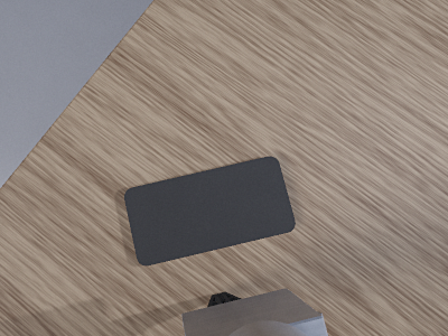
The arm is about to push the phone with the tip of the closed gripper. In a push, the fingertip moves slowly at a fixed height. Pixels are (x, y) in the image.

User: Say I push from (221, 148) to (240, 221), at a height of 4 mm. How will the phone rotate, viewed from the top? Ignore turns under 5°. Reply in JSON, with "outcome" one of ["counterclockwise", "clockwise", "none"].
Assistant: {"outcome": "clockwise"}
